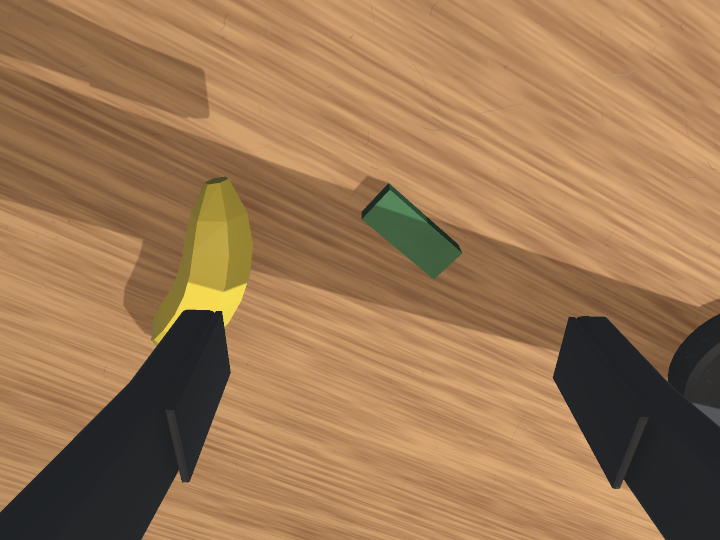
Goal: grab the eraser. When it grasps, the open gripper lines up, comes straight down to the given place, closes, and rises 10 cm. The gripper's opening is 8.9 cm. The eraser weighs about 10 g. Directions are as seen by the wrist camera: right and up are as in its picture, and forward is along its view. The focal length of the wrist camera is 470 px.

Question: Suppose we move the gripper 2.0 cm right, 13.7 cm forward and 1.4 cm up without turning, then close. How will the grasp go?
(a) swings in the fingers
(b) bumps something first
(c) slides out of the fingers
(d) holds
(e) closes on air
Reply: c
